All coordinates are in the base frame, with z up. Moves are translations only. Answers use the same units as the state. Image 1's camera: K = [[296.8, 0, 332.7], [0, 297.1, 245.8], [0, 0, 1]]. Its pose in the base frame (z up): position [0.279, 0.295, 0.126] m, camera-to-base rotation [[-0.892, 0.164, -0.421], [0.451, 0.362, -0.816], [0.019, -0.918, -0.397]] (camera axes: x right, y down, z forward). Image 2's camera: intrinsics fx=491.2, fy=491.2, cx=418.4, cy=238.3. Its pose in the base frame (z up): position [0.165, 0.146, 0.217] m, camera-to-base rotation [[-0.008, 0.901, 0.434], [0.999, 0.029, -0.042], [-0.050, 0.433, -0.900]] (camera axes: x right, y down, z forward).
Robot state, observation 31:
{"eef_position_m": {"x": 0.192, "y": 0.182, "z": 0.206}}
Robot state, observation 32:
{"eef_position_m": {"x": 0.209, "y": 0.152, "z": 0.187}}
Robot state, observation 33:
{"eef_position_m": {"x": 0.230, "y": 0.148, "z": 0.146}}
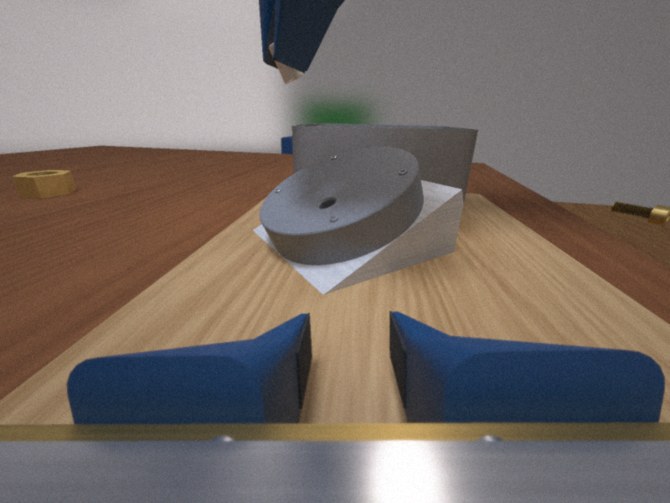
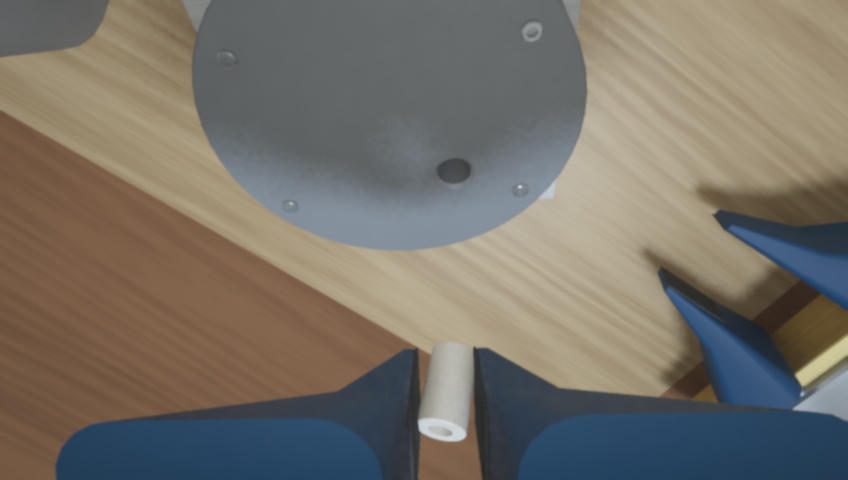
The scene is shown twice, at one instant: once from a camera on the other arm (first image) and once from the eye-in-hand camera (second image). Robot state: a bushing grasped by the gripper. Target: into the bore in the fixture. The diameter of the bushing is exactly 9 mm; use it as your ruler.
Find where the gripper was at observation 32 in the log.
{"x": 0.209, "y": 0.152, "z": 0.187}

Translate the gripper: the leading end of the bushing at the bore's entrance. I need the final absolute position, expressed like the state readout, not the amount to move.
{"x": 0.213, "y": 0.148, "z": 0.087}
